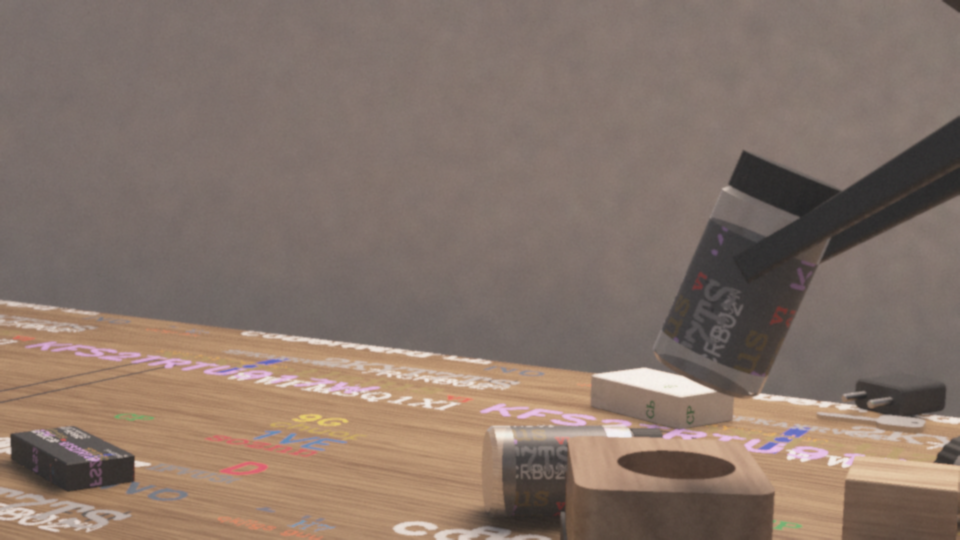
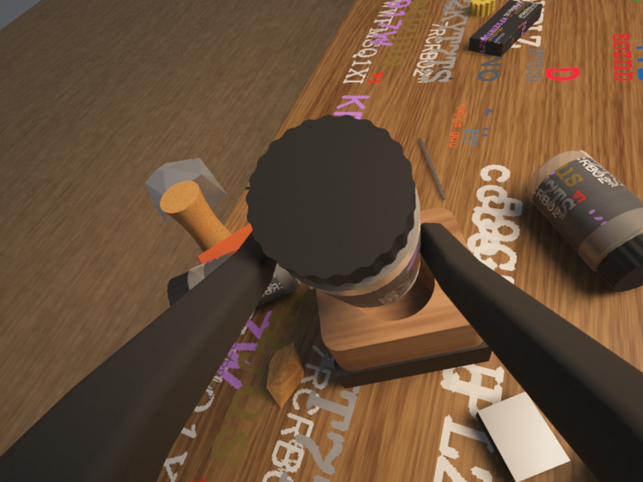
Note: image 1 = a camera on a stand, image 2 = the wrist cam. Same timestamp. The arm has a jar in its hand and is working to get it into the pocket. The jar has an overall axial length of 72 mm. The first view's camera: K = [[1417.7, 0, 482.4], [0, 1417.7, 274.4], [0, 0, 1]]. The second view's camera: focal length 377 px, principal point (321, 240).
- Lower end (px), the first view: (703, 376)
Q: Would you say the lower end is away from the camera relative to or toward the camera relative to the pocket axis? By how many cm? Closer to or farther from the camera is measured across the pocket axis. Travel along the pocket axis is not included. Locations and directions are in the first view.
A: Toward, 0.54 cm
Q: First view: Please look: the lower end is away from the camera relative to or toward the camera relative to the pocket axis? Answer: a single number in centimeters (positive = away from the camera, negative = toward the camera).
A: -0.54
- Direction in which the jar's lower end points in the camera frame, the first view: [-0.37, 0.91, 0.18]
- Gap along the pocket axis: 3.13 cm
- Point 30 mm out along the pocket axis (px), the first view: (680, 375)
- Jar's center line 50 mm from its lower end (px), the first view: (766, 235)
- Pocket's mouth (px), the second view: (390, 280)
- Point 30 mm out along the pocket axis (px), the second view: (383, 243)
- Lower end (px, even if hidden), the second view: (370, 260)
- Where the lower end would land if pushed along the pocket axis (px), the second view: (379, 296)
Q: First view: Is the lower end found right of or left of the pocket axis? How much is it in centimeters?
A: Right, 0.77 cm
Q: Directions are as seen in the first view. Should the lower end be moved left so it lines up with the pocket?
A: Yes
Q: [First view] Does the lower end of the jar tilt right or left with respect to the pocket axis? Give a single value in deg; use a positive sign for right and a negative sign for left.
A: -21
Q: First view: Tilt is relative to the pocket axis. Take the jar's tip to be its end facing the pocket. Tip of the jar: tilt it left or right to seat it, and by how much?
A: Right by 21°
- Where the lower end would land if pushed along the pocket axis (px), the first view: (699, 469)
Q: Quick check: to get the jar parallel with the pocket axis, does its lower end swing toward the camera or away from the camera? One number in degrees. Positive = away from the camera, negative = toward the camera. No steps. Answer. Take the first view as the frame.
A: -1
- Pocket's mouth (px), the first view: (676, 464)
